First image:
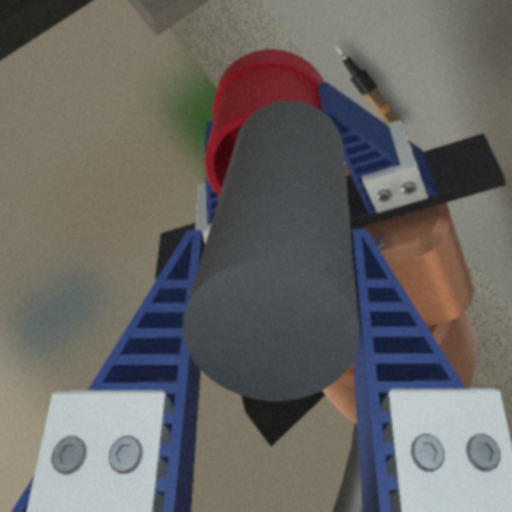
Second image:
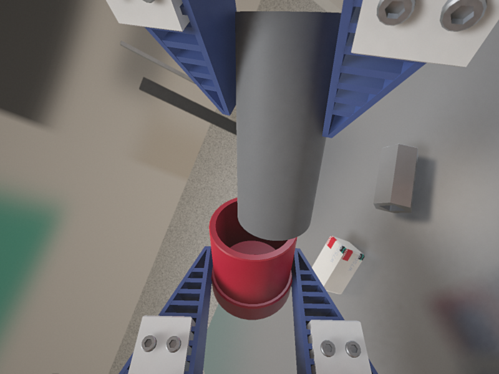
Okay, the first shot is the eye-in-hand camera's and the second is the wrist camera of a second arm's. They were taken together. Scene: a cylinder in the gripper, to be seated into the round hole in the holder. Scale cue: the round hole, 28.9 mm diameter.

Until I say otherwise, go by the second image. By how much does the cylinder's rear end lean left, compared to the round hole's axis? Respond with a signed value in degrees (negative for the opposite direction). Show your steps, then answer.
Tip at (274, 214)
50 mm back along its center line: (285, 76)
If it were straight, that would be at (288, 80)
The difference has a component of 2.2 px left
At about 3.67 px/mm, that's 2.2 / 3.67 = 0.6 mm
Its rear end leans asin(0.6 / 50) = 1° that way, so its tip points right
=> 1
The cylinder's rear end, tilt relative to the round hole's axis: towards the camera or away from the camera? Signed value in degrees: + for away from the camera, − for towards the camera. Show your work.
Tip at (274, 214)
50 mm back along its center line: (285, 76)
If it were straight, that would be at (288, 80)
The difference has a component of 5.3 px away from the camera
At about 1.07 px/mm, that's 5.3 / 1.07 = 5.0 mm
Its rear end leans asin(5.0 / 50) = 6° that way, so its tip points towards the camera
=> 6
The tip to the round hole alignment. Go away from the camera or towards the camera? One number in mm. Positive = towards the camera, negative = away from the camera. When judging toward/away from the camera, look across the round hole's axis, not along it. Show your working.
The second image: tip at (274, 214), round hole at (253, 223)
The first image: tip at (289, 150), round hole at (267, 166)
Let g be the gap along the axis, d the offset away from the second image's camera, and s the offset to the right in the second image
s ≈ 7.5 mm
In the second image it looks 3.6 mm out along the axis: 0.69 g + 0.72 d - 0.04 s = 3.6
In the first image it looks -4.5 mm out along the axis: 0.55 g - 0.78 d - 0.31 s = -4.5
Solving: g = 1.6 mm, d = 3.9 mm
=> 3.9
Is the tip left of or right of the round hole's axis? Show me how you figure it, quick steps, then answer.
Tip at (274, 214), round hole at (253, 223)
Gap along the axis ≈ 1.5 mm
Pushed straight in, it lands at (273, 217)
Its miss has a component of 19.4 px right
Scale that way ≈ 2.61 px/mm
Offset = 19.4 / 2.61 = 7.4 mm
=> Right
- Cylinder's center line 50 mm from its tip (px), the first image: (276, 274)
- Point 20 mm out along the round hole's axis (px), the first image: (264, 213)
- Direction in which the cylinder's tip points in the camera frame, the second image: [-0.01, 0.84, 0.54]
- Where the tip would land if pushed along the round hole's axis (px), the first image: (289, 147)
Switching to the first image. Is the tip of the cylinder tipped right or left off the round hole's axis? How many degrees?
Right, 3 deg
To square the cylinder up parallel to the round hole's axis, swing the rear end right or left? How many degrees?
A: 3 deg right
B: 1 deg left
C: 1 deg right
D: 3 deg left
A
